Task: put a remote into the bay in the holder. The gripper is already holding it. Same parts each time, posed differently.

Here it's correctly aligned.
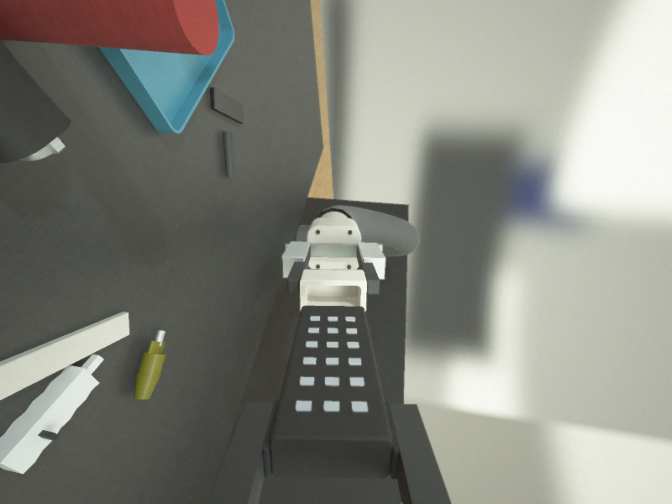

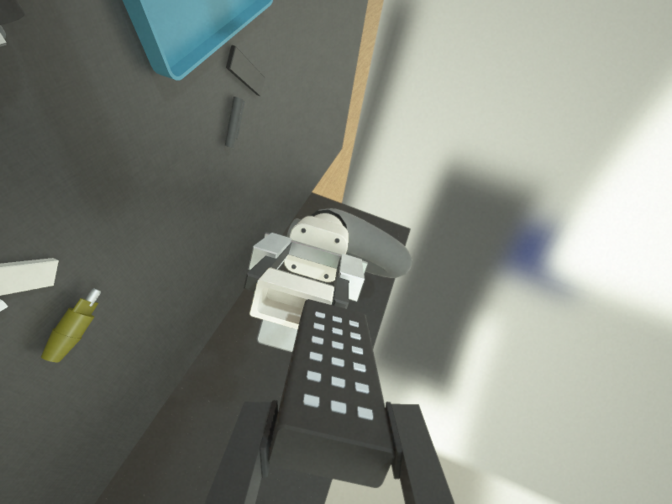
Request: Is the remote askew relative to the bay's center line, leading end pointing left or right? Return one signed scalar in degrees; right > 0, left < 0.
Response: -3

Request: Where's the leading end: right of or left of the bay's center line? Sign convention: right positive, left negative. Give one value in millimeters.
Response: +25.5

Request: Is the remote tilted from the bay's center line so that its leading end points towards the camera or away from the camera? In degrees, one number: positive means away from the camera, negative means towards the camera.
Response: 0
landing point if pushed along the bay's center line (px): (332, 316)
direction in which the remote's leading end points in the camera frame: [0.00, -0.28, 0.96]
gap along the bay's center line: 1.1 mm

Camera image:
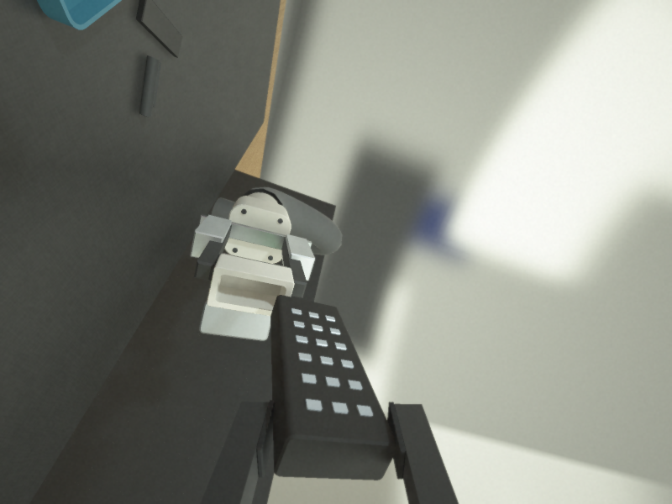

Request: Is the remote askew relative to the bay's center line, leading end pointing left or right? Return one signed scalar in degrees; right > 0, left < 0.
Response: 0

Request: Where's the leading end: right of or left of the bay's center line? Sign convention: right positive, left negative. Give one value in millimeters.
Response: +29.0

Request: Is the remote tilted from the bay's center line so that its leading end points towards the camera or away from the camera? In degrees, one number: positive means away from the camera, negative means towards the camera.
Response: 0

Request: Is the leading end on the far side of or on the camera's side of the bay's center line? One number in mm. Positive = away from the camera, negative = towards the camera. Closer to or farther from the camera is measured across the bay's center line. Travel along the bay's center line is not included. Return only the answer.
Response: +10.5
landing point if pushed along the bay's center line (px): (302, 305)
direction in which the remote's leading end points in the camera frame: [-0.21, -0.33, 0.92]
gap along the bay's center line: 9.1 mm

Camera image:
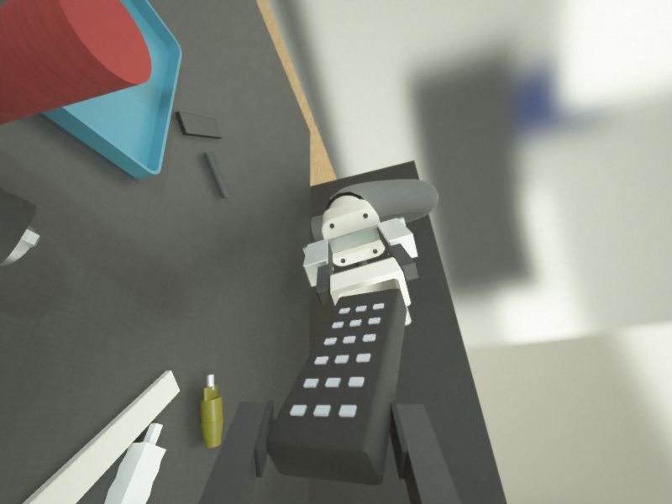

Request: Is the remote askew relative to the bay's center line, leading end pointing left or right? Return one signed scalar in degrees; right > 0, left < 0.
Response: +19

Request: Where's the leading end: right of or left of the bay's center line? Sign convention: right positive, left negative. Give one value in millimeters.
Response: -0.3

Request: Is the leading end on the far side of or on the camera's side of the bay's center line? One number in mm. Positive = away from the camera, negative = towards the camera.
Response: -3.6
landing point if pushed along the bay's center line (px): (368, 293)
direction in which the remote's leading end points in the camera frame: [0.29, -0.41, 0.86]
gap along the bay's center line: 13.9 mm

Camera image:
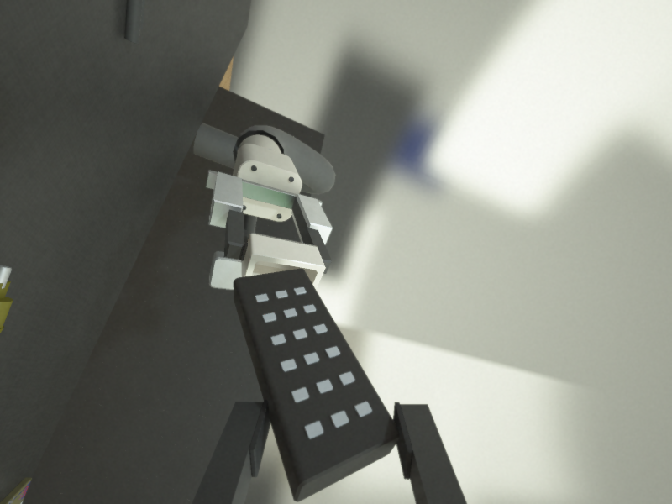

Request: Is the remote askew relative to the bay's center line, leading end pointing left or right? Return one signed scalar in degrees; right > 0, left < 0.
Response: -11

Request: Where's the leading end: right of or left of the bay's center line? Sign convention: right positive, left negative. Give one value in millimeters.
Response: -8.7

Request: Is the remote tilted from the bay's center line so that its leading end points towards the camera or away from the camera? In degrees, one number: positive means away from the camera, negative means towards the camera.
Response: -5

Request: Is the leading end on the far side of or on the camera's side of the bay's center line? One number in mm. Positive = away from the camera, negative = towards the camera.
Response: -11.6
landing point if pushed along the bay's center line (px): (266, 263)
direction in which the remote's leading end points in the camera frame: [-0.43, -0.59, 0.68]
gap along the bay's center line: 17.8 mm

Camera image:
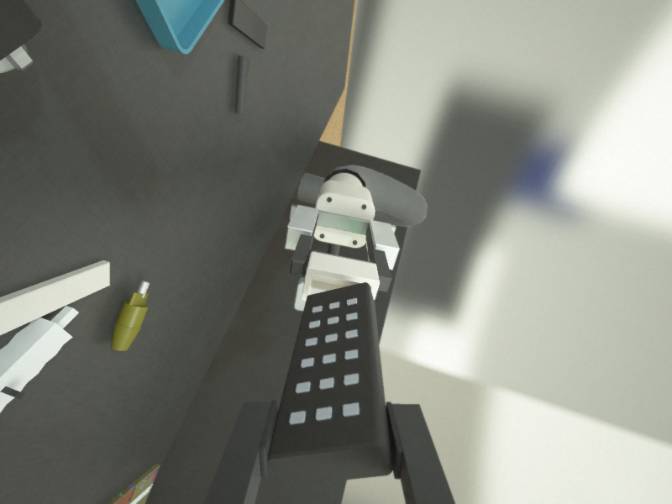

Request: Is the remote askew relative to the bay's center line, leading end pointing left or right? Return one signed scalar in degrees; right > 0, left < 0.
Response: +1

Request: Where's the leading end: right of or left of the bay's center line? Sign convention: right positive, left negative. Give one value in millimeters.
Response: +0.7

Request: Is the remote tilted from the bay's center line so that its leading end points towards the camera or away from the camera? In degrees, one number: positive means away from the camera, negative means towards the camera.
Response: 0

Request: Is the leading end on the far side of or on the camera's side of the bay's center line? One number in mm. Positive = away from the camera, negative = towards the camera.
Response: -3.8
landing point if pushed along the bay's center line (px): (341, 286)
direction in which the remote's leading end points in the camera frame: [0.06, -0.44, 0.90]
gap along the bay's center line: 14.5 mm

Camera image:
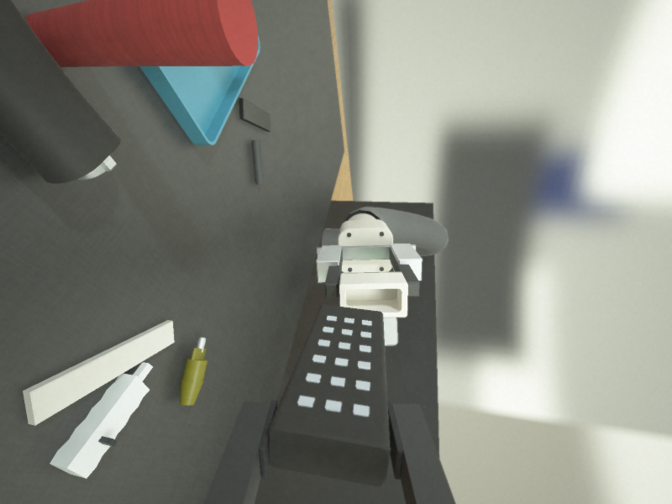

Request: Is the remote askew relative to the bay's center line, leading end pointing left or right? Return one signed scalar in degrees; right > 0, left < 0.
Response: +4

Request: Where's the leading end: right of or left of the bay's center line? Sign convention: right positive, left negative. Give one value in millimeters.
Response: -14.9

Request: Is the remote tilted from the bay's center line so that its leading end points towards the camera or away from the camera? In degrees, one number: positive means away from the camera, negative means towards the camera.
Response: +1
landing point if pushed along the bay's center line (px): (350, 300)
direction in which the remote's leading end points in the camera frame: [0.14, -0.26, 0.95]
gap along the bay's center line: 27.1 mm

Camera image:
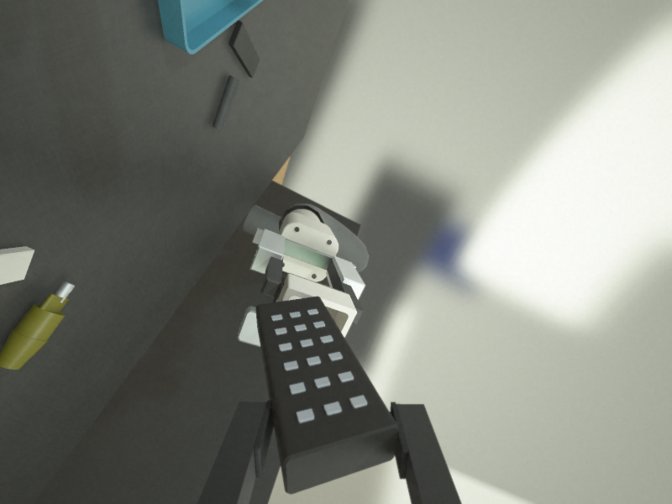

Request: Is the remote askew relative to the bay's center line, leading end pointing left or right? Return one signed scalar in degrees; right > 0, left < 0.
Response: -11

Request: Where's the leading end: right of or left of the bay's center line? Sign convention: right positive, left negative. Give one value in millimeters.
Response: -14.8

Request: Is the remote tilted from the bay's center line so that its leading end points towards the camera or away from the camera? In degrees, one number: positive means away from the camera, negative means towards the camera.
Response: -3

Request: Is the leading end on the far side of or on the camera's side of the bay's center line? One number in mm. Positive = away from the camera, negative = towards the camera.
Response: -7.3
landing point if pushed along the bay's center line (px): (289, 308)
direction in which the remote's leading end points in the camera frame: [-0.32, -0.34, 0.88]
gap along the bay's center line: 4.4 mm
